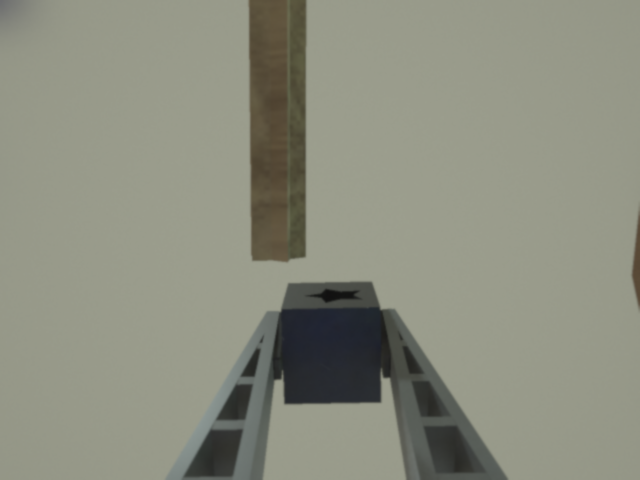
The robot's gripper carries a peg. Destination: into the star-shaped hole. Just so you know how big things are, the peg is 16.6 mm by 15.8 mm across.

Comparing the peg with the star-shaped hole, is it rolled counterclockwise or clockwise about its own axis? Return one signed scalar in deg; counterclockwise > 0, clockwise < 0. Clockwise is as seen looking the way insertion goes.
-27

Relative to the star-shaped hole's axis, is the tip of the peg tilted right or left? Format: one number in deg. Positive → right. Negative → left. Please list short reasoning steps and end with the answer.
Tip at (276, 257)
50 mm back along its center line: (275, 81)
If it were straight, that would be at (270, 81)
The difference has a component of 5.1 px right
At about 3.58 px/mm, that's 5.1 / 3.58 = 1.4 mm
Its tail end leans asin(1.4 / 50) = 2° that way, so its tip points left
So: -2

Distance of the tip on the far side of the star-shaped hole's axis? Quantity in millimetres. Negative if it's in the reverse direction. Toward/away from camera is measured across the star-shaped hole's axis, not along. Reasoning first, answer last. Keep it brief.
Tip at (276, 257), star-shaped hole at (335, 295)
Gap along the axis ≈ 12.2 mm
Pushed straight in, it lands at (277, 298)
Its miss has a component of 2.0 px closer to the camera
Scale that way ≈ 0.8 px/mm
Offset = 2.0 / 0.8 = 2.5 mm
So: -2.5

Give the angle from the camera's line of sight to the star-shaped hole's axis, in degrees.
76

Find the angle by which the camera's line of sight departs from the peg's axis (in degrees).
81

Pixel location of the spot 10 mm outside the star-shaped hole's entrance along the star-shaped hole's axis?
(335, 262)

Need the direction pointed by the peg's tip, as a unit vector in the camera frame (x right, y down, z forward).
[0.00, 0.99, 0.13]

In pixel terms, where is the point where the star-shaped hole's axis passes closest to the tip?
(334, 254)
